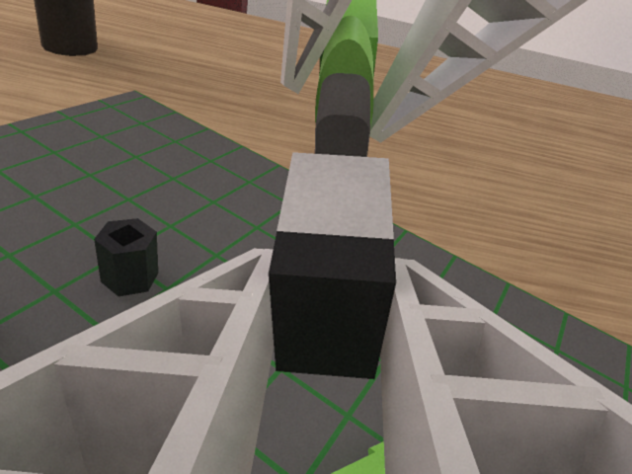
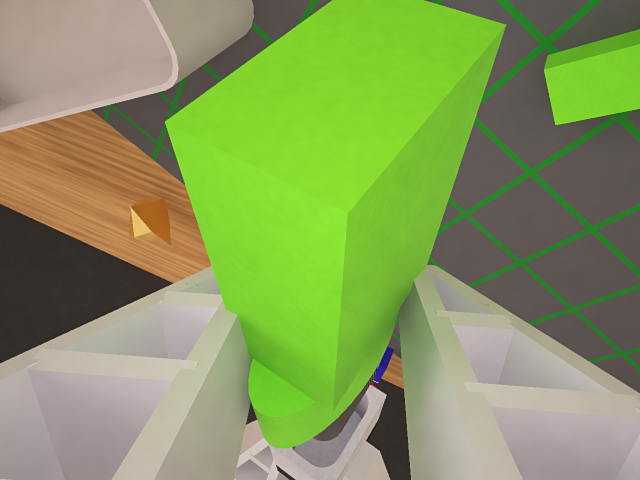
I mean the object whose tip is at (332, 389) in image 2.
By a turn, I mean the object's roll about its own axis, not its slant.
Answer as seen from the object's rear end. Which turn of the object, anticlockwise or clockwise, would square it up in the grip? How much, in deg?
Anticlockwise, 29.5°

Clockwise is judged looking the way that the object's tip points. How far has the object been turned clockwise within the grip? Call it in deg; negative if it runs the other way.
29.5
